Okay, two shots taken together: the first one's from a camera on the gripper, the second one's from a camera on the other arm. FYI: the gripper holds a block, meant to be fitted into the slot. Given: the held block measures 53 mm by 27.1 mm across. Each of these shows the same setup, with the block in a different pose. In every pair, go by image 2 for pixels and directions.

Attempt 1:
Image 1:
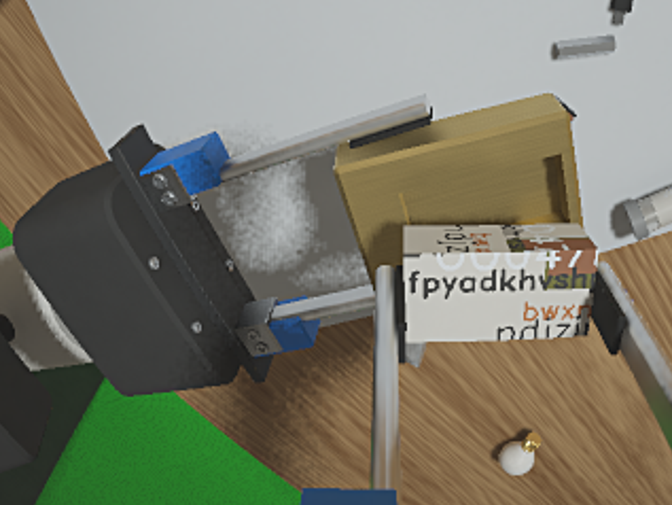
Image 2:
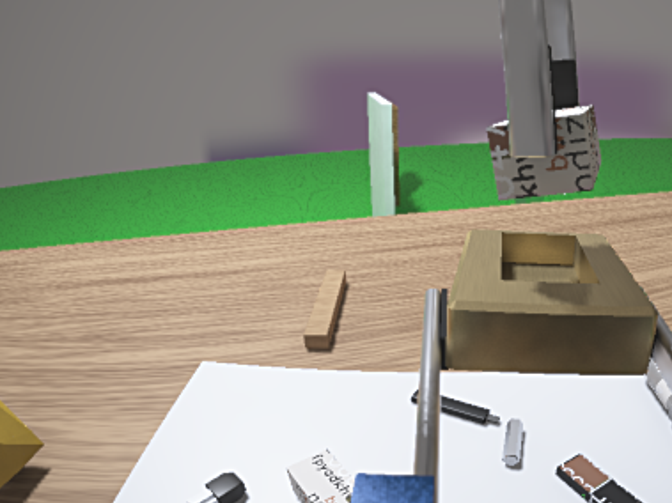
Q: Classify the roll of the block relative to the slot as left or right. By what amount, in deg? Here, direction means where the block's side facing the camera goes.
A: Left, 14°
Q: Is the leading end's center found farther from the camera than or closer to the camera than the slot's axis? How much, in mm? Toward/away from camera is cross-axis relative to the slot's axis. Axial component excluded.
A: Closer, 4 mm
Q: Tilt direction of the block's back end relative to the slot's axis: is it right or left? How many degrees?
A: Left, 11°
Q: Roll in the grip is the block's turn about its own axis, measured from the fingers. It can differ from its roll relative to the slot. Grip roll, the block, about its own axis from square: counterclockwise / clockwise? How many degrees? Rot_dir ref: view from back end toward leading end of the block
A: Counterclockwise, 1°
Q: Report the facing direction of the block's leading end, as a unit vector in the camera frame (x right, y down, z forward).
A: [0.18, 0.96, 0.21]

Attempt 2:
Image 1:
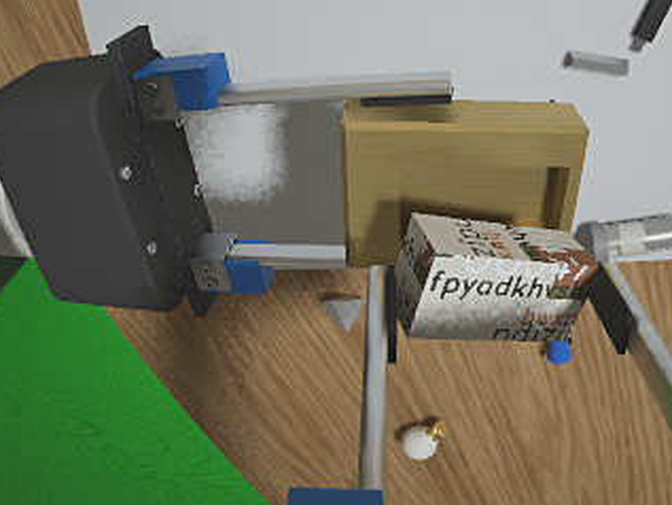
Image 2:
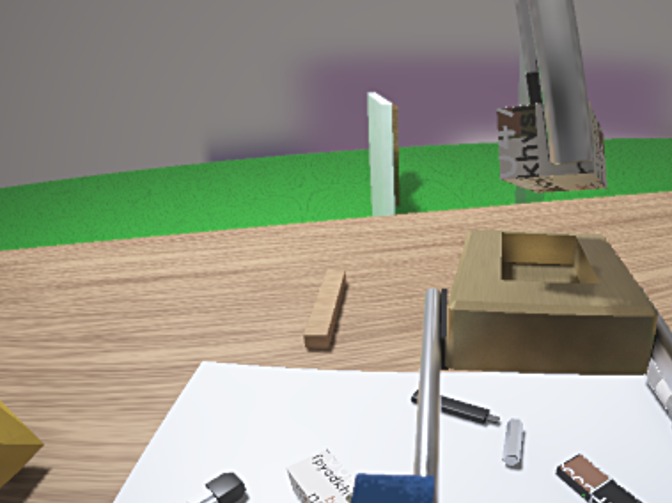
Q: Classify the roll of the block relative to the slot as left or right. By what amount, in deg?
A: Left, 16°
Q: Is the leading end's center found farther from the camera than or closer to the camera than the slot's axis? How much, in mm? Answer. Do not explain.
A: Closer, 3 mm
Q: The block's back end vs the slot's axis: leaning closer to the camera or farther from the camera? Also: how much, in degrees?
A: Farther, 15°
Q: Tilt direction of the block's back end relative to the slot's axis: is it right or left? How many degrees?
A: Left, 7°
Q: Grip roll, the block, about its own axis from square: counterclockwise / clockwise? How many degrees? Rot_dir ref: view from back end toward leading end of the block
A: Clockwise, 15°
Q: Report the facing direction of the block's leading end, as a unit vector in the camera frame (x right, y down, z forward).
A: [0.04, 1.00, -0.04]

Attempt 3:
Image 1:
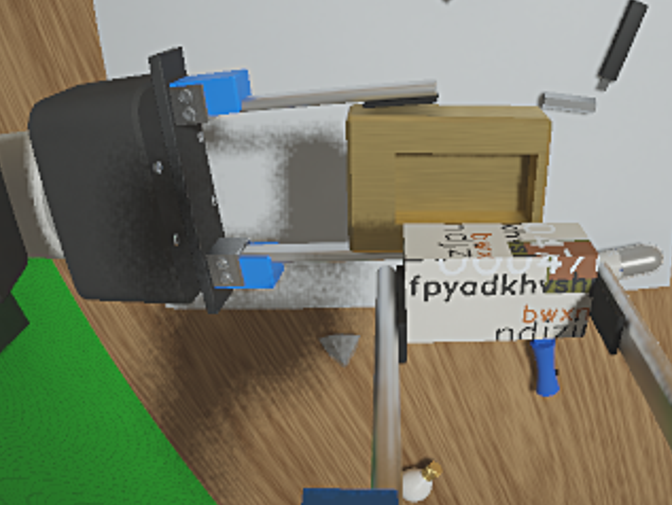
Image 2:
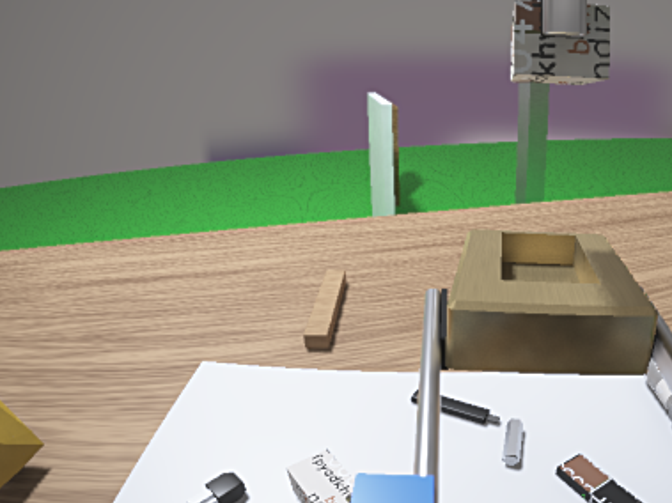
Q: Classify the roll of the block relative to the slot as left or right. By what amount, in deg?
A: 0°
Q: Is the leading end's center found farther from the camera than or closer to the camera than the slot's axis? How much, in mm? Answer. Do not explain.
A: 0 mm
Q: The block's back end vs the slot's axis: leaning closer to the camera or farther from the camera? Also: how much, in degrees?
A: 0°
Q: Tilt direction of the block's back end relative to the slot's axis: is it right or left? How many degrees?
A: 0°
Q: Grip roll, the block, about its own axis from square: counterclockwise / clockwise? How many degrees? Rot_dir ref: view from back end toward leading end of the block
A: 0°
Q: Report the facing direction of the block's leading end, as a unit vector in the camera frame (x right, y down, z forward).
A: [-0.02, 0.97, 0.23]

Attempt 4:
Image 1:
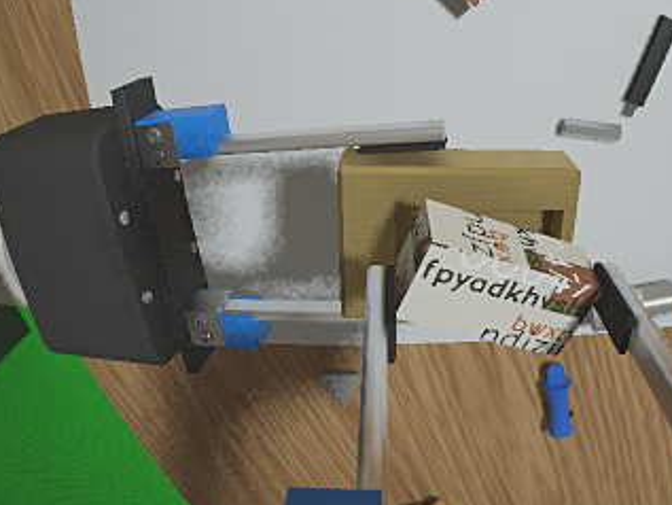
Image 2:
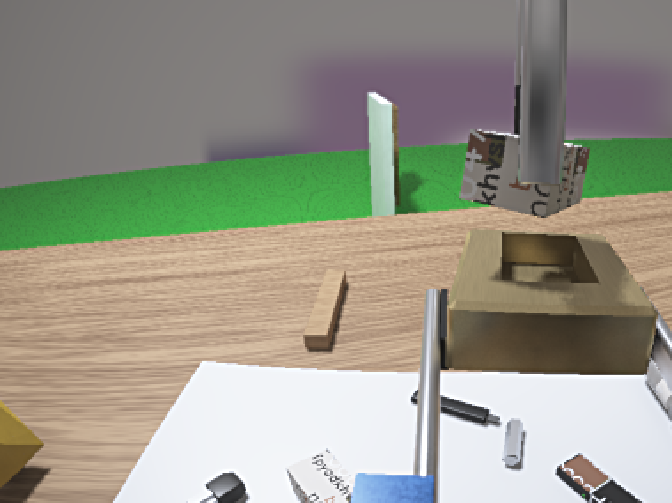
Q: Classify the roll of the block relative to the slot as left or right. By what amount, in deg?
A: Left, 20°
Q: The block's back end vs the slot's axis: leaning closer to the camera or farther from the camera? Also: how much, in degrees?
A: Farther, 3°
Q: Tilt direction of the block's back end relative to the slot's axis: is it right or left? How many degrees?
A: Right, 7°
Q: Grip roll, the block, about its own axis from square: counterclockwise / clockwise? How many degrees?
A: Clockwise, 20°
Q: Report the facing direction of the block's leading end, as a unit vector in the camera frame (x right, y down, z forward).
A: [-0.15, 0.97, 0.20]
